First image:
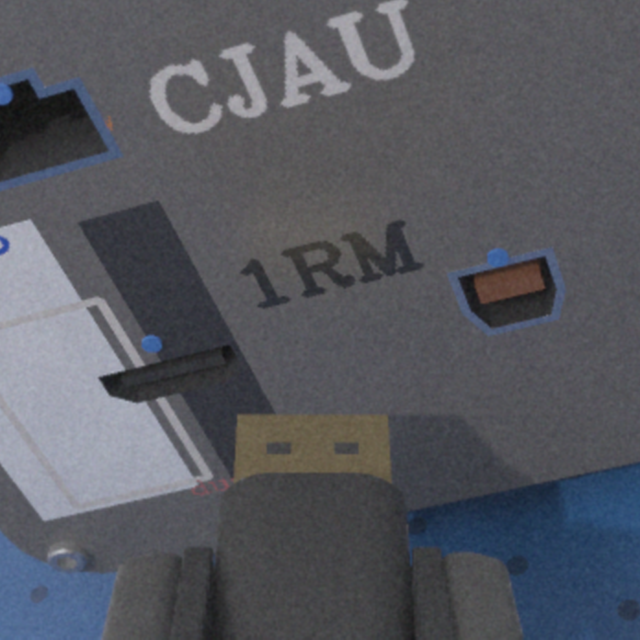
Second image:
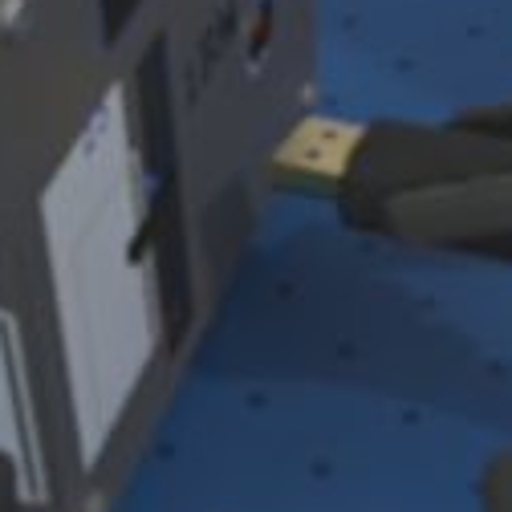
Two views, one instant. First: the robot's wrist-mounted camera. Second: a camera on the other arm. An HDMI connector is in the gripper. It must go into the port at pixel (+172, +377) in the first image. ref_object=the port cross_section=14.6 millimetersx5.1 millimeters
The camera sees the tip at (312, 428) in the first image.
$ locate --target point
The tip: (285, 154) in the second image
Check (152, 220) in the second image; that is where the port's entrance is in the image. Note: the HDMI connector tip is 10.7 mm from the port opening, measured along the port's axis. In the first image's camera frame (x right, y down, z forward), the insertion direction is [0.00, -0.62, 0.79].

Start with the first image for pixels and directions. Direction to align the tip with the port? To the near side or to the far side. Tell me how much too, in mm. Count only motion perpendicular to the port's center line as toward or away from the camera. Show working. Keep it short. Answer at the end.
The first image: tip at (312, 428), port at (172, 377)
The second image: tip at (285, 154), port at (152, 220)
Let g be the gap along the axis, d the offset away from the first image's camera, and s the offset to the right in the first image
s ≈ 14.0 mm
In the first image it looks 3.6 mm out along the axis: 0.74 g + 0.67 d - 0.04 s = 3.6
In the second image it looks -10.8 mm across the axis (down is positive): 0.91 d - 0.4 s = -10.8
Solving: g = 10.8 mm, d = -5.7 mm
Answer: 5.7 mm to the far side
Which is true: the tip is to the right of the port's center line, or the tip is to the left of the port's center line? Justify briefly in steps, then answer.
Tip at (312, 428), port at (172, 377)
Gap along the axis ≈ 10.7 mm
Pushed straight in, it lands at (312, 345)
Its miss has a component of 138.2 px right
Scale that way ≈ 9.88 px/mm
Offset = 138.2 / 9.88 = 14.0 mm
Answer: Right
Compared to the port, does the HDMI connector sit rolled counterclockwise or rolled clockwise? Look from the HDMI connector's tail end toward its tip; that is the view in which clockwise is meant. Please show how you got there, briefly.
Across its tip, its midline runs from (238, 428) to (386, 428)
Matched to the port, that would run from (243, 444) to (383, 412)
So it's rolled about 19° clockwise
Answer: Clockwise
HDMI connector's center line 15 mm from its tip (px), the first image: (312, 564)
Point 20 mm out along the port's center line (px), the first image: (155, 541)
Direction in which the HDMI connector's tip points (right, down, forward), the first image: [0.00, -0.62, 0.79]
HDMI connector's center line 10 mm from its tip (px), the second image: (367, 171)
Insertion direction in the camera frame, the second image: [-0.94, -0.17, 0.31]
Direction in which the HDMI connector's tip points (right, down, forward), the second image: [-0.94, -0.17, 0.31]
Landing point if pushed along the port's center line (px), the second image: (201, 137)
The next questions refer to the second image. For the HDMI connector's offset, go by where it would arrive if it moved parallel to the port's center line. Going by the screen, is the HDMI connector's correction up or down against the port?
The correction is down on the screen.
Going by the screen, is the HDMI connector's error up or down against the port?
The error is up on the screen.
